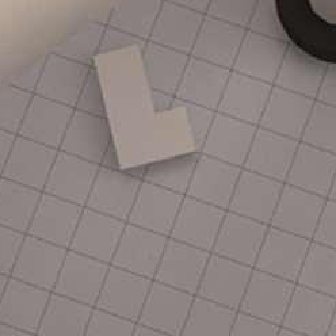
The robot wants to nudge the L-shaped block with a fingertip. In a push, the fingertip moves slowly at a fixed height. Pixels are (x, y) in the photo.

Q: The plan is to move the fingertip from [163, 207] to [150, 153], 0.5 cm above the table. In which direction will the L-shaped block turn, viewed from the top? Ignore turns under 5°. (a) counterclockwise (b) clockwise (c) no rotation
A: c
